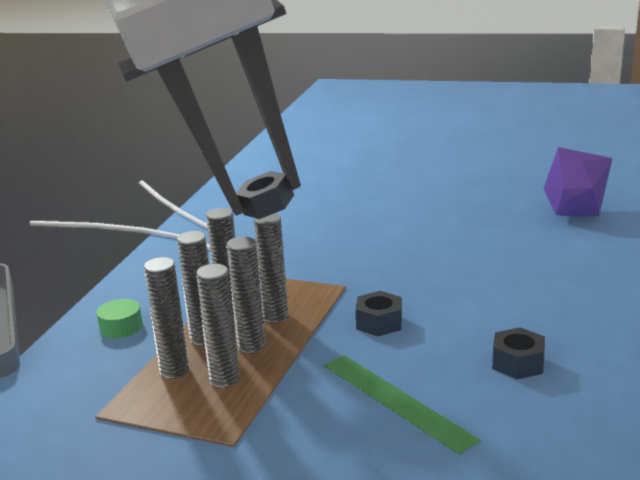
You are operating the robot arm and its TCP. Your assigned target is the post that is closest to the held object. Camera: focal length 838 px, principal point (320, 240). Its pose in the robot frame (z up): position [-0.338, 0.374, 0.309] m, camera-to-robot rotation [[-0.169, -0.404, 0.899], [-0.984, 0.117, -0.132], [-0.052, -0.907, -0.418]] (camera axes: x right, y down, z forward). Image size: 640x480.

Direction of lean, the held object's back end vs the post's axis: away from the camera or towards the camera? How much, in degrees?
Towards, 2°

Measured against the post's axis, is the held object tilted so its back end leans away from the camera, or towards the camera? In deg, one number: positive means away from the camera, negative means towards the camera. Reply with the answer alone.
-2

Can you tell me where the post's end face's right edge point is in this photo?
(280, 216)

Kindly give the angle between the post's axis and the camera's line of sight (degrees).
67°

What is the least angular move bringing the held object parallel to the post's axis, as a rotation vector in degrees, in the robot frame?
[16, 0, 0]

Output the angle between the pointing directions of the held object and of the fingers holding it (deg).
7°

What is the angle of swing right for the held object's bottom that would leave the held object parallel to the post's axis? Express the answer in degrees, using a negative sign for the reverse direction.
-16

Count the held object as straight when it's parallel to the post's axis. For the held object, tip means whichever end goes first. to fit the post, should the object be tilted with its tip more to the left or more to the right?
left

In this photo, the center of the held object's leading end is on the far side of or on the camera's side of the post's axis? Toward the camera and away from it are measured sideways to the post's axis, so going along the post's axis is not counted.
Camera's side

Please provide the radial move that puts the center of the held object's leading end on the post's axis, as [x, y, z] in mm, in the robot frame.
[9.2, 1.5, 0.0]

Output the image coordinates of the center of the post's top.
(267, 217)

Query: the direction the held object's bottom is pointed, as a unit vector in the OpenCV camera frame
[0.33, 0.84, 0.44]

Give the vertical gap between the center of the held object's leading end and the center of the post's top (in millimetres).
12.4 mm

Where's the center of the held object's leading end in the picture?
(269, 205)

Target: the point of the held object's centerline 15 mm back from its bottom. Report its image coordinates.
(261, 186)

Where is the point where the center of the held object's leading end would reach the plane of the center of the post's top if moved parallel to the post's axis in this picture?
(270, 222)

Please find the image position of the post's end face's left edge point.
(254, 218)

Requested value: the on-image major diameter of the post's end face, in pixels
26 px

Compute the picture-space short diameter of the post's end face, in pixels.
10 px

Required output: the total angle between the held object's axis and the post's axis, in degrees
16°
